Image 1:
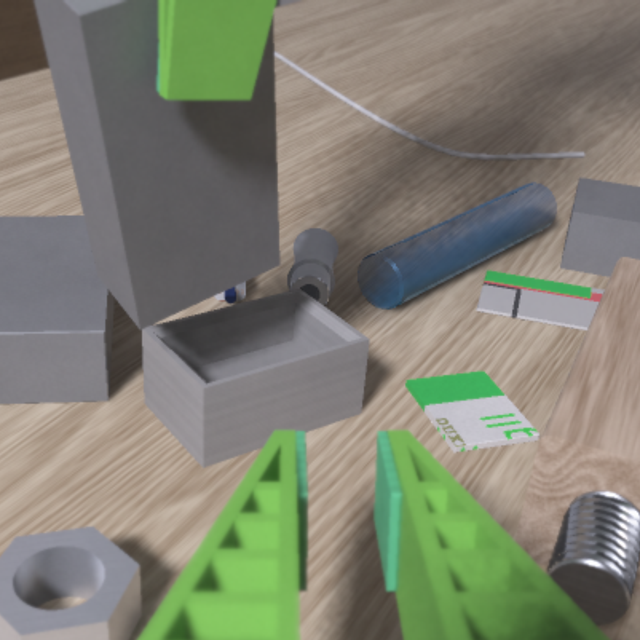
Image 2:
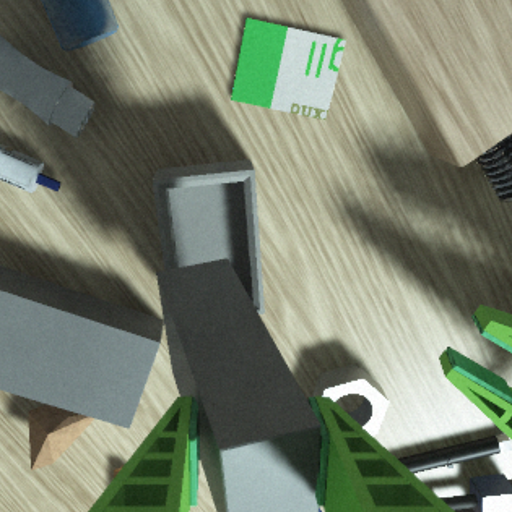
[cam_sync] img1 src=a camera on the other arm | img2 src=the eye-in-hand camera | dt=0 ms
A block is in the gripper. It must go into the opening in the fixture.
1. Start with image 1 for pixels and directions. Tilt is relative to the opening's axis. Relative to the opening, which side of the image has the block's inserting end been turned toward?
Right
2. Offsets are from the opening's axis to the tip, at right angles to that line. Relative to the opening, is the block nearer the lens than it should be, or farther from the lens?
Nearer
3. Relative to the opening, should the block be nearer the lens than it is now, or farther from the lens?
Farther
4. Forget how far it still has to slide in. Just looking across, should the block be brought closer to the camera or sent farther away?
farther away
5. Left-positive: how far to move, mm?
-16.5 mm
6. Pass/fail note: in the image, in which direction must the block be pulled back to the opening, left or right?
Right
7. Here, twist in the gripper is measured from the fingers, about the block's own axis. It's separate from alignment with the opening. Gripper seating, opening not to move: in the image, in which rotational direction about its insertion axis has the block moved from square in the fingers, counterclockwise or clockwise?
Counterclockwise
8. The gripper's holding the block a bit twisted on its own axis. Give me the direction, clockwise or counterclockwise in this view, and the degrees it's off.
Counterclockwise, 5°
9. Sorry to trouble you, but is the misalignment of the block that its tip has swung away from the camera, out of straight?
Yes
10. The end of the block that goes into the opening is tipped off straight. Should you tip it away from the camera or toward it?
toward
